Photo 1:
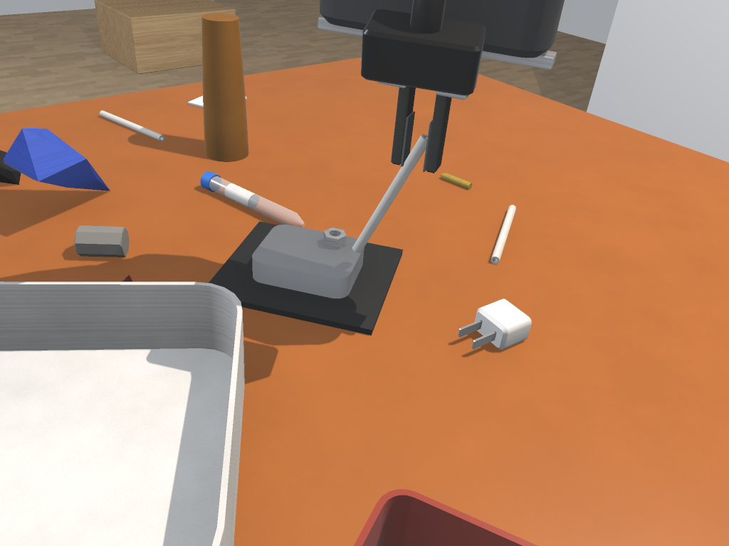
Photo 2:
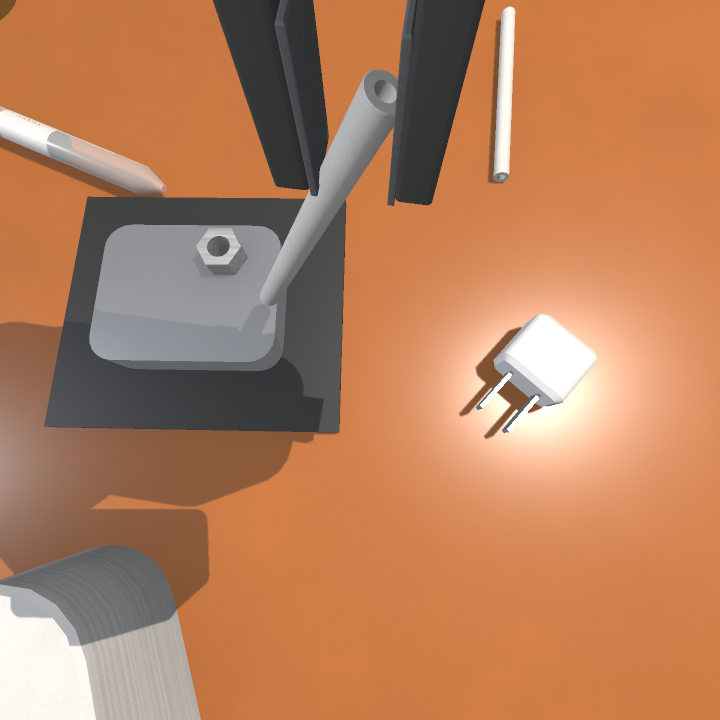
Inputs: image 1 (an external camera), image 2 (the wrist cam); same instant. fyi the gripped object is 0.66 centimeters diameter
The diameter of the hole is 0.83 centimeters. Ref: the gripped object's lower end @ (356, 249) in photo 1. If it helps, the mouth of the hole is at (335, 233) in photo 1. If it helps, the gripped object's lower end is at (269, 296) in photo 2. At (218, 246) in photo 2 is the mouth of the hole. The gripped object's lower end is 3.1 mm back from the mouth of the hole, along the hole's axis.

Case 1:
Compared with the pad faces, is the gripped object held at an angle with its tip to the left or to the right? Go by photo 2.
Left

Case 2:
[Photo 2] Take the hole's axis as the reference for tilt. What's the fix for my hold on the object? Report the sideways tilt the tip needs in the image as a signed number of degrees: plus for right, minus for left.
22°

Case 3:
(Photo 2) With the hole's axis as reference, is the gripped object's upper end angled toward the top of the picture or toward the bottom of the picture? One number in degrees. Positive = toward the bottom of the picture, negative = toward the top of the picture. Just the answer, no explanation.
4

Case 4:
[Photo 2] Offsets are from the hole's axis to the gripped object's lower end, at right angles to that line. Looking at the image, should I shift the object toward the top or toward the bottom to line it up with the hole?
Shift it toward the top of the image.
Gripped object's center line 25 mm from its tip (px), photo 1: (373, 222)
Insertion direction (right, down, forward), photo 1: [-0.08, 0.83, 0.56]
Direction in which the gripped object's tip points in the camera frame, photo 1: [-0.43, 0.65, 0.62]
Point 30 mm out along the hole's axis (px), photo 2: (181, 194)
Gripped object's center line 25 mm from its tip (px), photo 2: (283, 271)
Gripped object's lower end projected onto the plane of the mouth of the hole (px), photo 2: (271, 299)
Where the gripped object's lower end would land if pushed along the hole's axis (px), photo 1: (356, 253)

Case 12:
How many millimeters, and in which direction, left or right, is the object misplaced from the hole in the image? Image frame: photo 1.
15.5 mm, right

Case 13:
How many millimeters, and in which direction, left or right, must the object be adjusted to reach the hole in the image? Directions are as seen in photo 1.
15.5 mm, left
